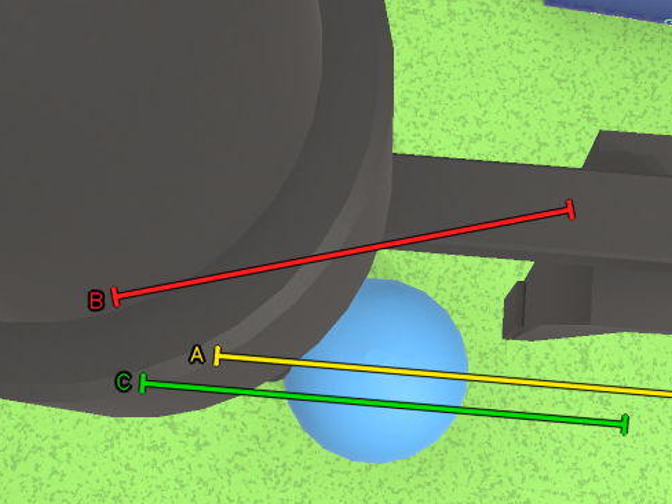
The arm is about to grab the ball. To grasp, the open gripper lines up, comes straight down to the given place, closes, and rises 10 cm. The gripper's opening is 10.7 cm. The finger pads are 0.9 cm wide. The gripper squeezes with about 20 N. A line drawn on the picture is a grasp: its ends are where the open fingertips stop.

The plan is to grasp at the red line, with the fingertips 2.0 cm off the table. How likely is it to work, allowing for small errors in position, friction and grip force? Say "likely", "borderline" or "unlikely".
unlikely
